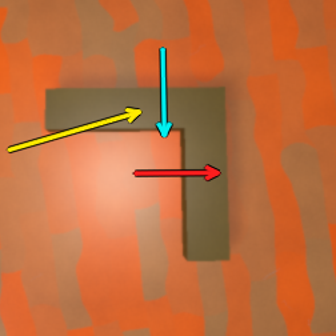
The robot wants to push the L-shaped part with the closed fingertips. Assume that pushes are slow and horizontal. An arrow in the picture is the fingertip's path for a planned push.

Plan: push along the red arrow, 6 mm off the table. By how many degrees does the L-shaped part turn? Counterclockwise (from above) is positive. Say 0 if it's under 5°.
16

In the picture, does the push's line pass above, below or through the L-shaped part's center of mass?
Below it

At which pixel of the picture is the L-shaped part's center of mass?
(163, 144)

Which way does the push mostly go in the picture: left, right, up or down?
right

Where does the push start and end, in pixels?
From (135, 173) to (217, 172)
